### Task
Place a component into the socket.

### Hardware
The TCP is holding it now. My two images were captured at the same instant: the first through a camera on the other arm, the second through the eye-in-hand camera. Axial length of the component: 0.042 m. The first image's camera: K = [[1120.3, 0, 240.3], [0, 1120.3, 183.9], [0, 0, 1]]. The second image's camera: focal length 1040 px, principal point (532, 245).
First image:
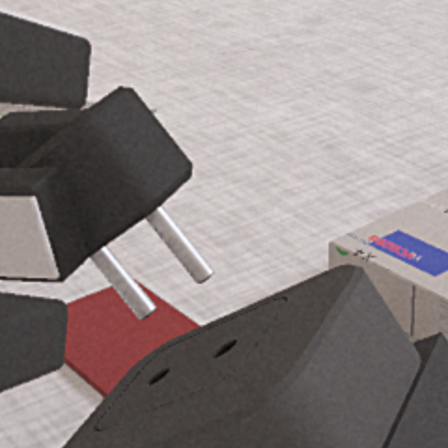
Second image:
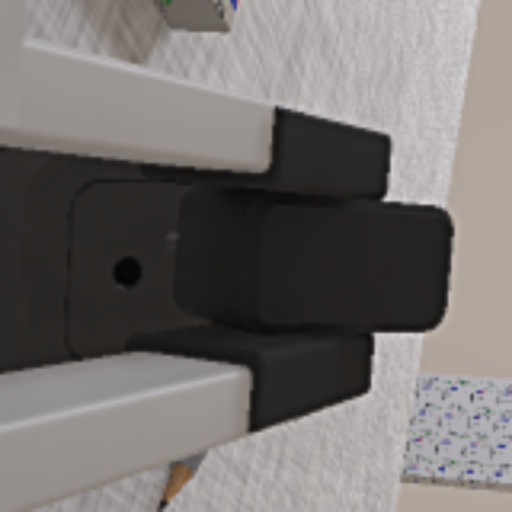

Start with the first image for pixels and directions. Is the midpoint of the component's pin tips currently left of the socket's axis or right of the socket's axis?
right

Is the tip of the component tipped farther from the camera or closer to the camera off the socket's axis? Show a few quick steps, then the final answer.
If it were straight, the component would be seen about 78° from end-on
It's seen about 82° from end-on
Its back end leans 82 - 78 = 4° farther from the camera, so its tip points closer to the camera
=> closer

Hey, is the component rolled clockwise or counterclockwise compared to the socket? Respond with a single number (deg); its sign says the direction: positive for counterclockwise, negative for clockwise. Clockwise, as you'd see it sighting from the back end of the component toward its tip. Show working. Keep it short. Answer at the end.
Across its tip, its midline runs from (142, 318) to (213, 274)
Matched to the socket, that would run from (141, 319) to (214, 273)
So it's rolled about 2° clockwise
=> -2

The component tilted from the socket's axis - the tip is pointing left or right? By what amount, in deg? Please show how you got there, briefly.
Tip at (177, 297)
30 mm back along its center line: (86, 184)
If it were straight, that would be at (96, 178)
The difference has a component of 11.2 px left
At about 4.9 px/mm, that's 11.2 / 4.9 = 2.3 mm
Its back end leans asin(2.3 / 30) = 4° that way, so its tip points right
=> 4° right

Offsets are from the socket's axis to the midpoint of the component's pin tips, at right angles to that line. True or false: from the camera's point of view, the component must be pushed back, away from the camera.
False

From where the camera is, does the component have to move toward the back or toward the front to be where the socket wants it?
front
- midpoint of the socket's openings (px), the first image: (190, 363)
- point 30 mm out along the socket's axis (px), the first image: (109, 244)
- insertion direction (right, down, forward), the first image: [0.54, 0.82, 0.15]
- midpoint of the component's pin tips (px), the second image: (225, 244)
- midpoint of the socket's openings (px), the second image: (176, 271)
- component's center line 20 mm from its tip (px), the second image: (285, 254)
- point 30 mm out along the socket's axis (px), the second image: (275, 289)
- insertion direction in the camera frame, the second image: [-0.77, -0.08, 0.63]
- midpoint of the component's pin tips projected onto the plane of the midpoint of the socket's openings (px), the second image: (187, 238)
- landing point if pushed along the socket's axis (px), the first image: (209, 344)

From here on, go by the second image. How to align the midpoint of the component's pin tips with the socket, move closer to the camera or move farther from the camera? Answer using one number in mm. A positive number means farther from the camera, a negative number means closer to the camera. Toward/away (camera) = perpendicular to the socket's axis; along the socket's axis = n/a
-1.0

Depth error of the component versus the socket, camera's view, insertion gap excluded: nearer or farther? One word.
farther

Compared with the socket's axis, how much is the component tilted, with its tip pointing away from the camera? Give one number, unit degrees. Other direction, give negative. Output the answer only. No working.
6

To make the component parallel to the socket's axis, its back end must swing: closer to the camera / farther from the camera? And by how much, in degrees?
6° farther
